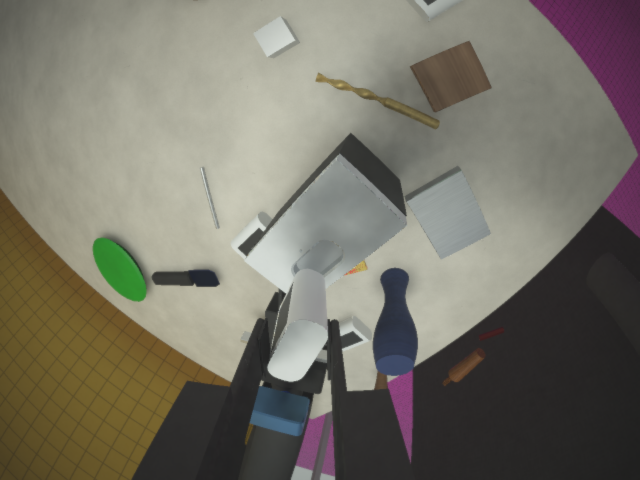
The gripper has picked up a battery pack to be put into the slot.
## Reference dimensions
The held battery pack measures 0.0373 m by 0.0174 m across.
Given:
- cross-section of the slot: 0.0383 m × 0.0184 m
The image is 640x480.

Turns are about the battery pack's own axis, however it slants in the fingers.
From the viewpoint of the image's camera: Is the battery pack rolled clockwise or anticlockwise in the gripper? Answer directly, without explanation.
clockwise

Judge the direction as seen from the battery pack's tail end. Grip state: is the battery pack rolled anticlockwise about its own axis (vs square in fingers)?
no

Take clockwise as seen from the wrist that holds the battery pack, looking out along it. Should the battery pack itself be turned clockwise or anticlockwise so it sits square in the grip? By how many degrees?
25 deg anticlockwise
